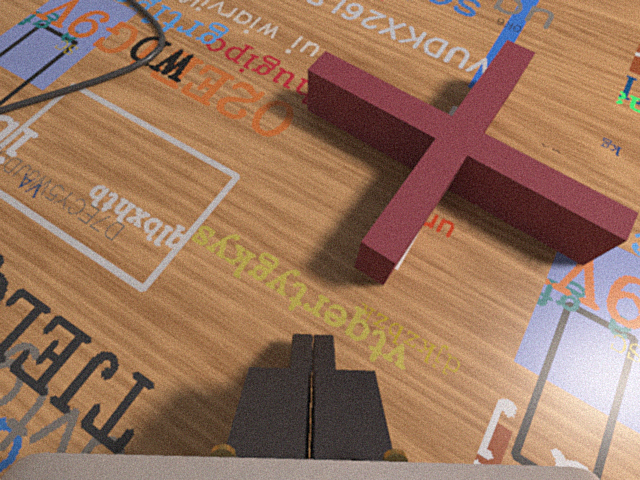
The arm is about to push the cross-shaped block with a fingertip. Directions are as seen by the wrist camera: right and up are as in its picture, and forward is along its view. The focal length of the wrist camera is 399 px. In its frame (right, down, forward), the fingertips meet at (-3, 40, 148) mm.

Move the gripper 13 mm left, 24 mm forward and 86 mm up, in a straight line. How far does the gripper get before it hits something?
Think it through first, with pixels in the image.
Path of the gripper's tip: (312, 347) to (282, 132)
Height above the table: 7 mm to 20 mm
Nothing is in the way.
Answer: All the way

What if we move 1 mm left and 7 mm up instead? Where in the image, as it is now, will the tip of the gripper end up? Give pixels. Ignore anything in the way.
(310, 329)

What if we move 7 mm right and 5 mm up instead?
(330, 334)
